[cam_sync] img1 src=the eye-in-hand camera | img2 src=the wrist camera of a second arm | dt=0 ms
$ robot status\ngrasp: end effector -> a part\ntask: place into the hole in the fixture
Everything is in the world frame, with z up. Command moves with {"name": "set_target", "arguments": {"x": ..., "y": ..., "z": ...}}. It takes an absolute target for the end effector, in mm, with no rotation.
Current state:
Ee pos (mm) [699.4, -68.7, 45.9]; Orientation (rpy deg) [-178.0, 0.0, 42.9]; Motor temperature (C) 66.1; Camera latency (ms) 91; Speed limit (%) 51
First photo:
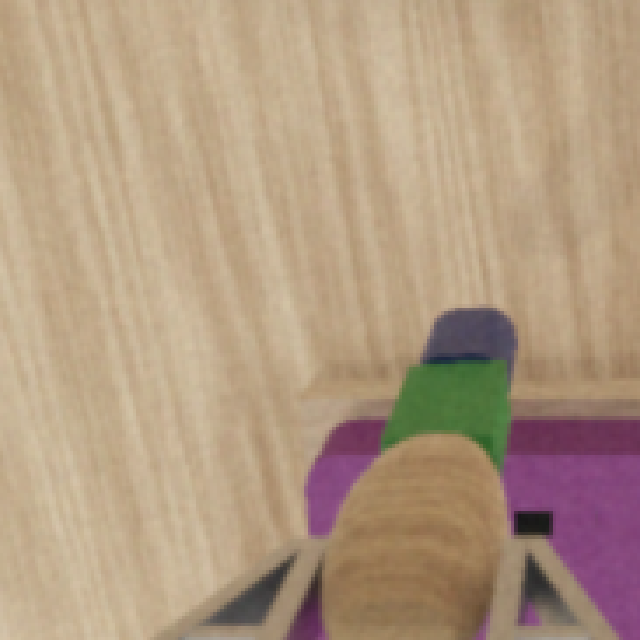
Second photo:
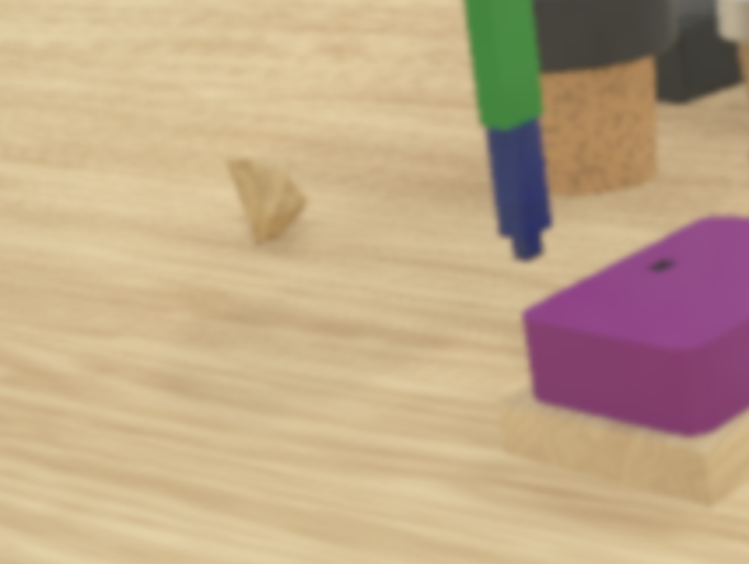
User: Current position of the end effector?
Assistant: [699.4, -68.7, 45.9]

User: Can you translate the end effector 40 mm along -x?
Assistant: {"name": "set_target", "arguments": {"x": 659.4, "y": -68.7, "z": 45.9}}

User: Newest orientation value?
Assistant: [-178.0, 0.0, 42.9]
